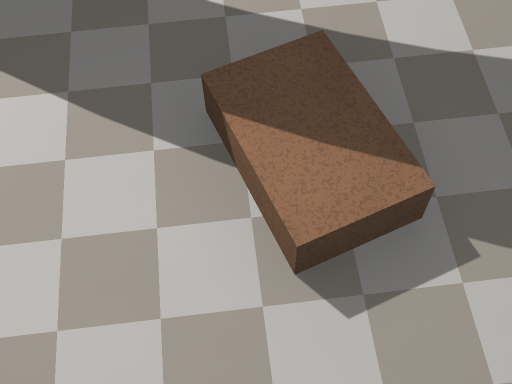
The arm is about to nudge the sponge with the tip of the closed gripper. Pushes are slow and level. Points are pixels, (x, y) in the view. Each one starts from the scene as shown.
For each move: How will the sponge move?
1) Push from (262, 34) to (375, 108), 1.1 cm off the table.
It slides, and turns clockwise by about 40° (seen from above).
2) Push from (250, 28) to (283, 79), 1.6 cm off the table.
It slides along with almost no turn.
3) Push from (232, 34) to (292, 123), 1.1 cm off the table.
It slides along with almost no turn.
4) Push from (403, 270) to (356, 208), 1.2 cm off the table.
It slides along with almost no turn.
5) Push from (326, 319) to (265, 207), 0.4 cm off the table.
It slides, and turns clockwise by about 25° (seen from above).
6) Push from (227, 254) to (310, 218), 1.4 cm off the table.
It slides, and turns counterclockwise by about 20° (seen from above).
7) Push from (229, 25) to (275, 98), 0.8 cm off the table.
It slides along with almost no turn.
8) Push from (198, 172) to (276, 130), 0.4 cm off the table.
It slides, and turns clockwise by about 30° (seen from above).
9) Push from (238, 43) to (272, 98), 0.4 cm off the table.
It slides along with almost no turn.
